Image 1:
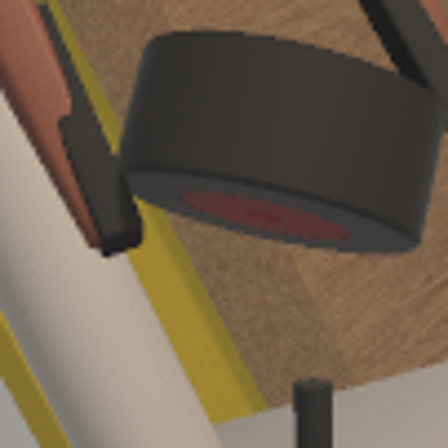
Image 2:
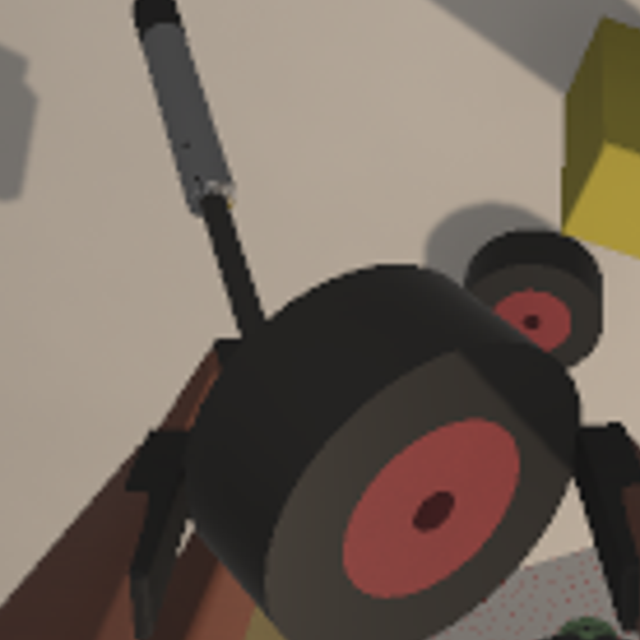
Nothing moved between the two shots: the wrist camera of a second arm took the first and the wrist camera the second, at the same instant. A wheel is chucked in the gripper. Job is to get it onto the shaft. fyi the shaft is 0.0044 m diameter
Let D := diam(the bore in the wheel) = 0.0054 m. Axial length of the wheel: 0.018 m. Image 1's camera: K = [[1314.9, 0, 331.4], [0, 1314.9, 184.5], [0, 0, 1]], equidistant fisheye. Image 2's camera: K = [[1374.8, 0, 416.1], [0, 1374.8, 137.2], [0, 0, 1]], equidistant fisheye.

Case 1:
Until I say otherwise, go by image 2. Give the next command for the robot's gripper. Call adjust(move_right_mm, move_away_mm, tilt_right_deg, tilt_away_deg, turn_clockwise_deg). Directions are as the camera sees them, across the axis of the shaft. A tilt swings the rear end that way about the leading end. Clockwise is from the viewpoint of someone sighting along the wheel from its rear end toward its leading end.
adjust(-6.7, 25.2, -19, 9, 0)

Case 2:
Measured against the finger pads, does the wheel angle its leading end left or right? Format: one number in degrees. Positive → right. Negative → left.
-35
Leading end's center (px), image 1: (264, 216)
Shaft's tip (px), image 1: (312, 382)
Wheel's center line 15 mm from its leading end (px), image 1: (289, 108)
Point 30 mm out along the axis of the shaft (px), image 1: (310, 119)
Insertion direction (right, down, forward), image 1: [0.01, 0.99, 0.10]
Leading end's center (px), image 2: (340, 421)
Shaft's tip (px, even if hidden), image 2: (292, 448)
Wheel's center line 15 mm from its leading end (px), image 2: (416, 495)
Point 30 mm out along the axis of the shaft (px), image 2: (357, 636)
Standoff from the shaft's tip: 15.9 mm
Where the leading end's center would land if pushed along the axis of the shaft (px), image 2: (303, 320)
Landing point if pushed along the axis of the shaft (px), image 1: (266, 335)

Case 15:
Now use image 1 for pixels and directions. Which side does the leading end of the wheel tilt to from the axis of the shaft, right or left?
Left

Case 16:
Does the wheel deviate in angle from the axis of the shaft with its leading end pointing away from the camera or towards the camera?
Towards
